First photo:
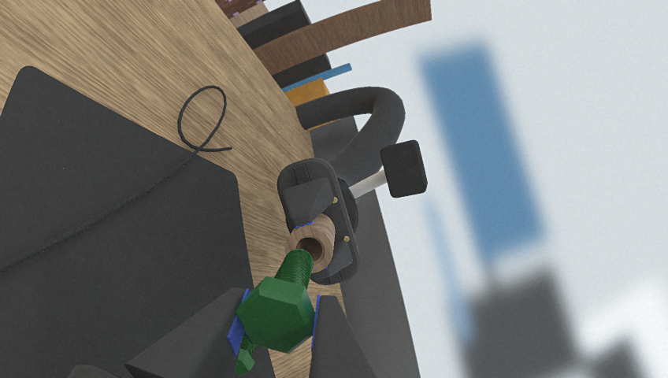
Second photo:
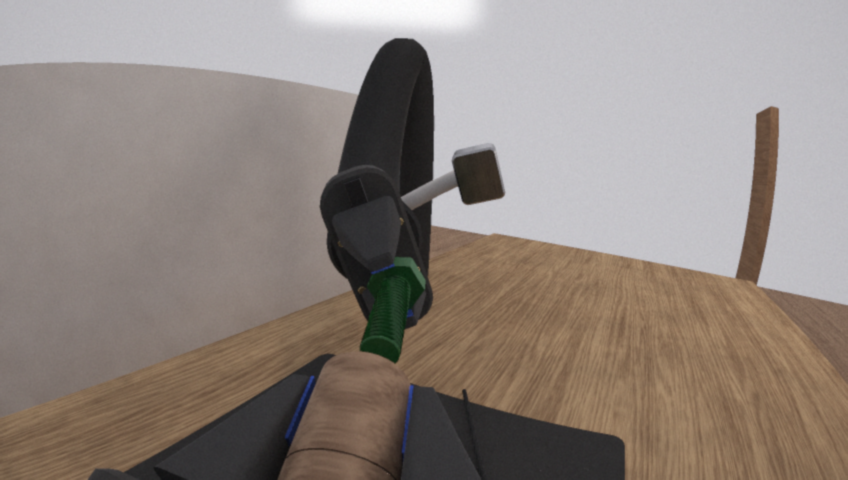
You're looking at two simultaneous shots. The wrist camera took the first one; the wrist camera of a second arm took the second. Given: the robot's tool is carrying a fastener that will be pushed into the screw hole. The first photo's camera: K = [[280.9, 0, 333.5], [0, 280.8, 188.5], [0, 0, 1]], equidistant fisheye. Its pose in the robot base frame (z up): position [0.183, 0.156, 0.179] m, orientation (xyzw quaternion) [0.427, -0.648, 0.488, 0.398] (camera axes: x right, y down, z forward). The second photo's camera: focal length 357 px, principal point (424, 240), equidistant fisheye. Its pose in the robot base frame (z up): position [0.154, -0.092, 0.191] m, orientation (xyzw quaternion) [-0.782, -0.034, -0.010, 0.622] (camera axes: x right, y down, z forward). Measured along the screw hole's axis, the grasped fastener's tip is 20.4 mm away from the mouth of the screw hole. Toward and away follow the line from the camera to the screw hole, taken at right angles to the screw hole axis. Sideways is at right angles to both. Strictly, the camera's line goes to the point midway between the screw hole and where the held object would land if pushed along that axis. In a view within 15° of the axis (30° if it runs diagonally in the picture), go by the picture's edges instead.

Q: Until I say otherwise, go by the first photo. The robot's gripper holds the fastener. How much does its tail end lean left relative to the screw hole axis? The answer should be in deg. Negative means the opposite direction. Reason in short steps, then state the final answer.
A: Tip at (299, 261)
50 mm back along its center line: (280, 308)
If it were straight, that would be at (280, 308)
The difference has a component of 0.0 px right
At about 2.65 px/mm, that's 0.0 / 2.65 = 0.0 mm
Its tail end leans asin(0.0 / 50) = 0° that way
So: 0
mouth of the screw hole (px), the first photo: (308, 250)
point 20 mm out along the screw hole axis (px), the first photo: (304, 262)
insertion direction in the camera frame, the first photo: [0.03, -0.11, 0.99]
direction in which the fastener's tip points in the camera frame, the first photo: [0.03, -0.11, 0.99]
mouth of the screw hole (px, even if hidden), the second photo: (365, 386)
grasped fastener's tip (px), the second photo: (379, 353)
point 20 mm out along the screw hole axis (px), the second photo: (374, 349)
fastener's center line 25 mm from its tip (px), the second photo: (388, 316)
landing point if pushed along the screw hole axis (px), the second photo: (370, 392)
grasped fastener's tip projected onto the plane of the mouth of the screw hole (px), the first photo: (304, 249)
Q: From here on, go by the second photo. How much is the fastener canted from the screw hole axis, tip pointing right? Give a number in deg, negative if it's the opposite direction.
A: 0
